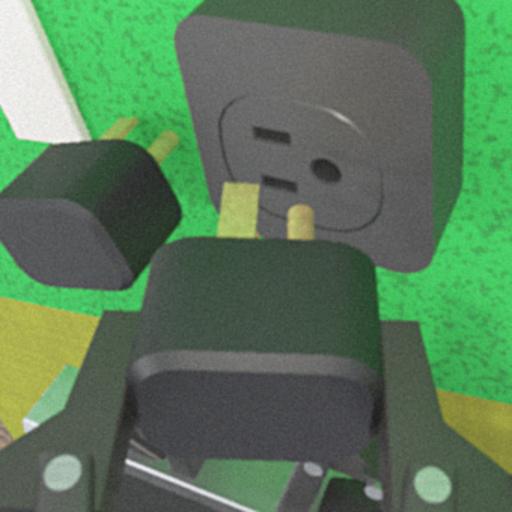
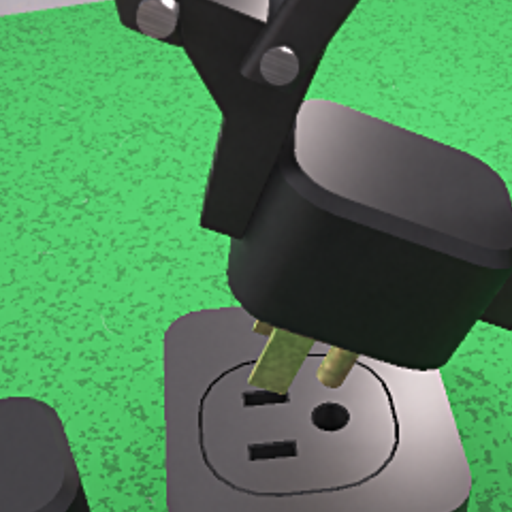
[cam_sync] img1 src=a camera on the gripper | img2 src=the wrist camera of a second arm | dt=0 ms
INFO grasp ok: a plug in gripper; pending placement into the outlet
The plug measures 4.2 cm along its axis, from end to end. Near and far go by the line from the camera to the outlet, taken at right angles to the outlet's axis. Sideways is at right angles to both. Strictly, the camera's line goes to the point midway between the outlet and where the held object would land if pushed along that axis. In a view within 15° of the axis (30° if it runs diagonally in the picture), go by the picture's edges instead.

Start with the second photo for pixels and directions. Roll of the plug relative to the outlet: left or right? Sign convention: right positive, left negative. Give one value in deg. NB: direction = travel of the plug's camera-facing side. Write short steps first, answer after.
Across its tip, its midline runs from [250, 355] to [340, 383]
Matched to the outlet, that would run from [250, 360] to [340, 378]
So it's rolled about 8° left
Answer: -8

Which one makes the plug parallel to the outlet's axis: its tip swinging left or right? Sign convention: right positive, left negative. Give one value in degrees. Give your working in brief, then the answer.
Tip at [296, 369]
30 mm back along its center line: [371, 236]
If it were straight, that would be at [290, 225]
The difference has a component of 80.6 px right
At about 6.8 px/mm, that's 80.6 / 6.8 = 11.9 mm
Its back end leans asin(11.9 / 30) = 23° that way, so its tip points left
Answer: 23
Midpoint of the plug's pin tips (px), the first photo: [269, 210]
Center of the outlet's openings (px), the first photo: [298, 166]
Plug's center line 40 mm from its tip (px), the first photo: [255, 406]
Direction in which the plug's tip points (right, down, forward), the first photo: [0.02, -0.63, 0.78]
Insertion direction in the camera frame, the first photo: [0.41, -0.58, 0.71]
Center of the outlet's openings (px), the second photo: [297, 420]
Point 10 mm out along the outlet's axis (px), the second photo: [296, 381]
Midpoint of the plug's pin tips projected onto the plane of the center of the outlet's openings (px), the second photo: [298, 420]
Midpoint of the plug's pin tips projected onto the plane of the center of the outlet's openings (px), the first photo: [299, 166]

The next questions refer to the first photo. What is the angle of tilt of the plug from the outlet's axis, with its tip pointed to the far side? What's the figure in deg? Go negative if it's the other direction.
11

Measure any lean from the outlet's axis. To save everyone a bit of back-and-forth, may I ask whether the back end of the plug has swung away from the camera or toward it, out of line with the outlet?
Toward
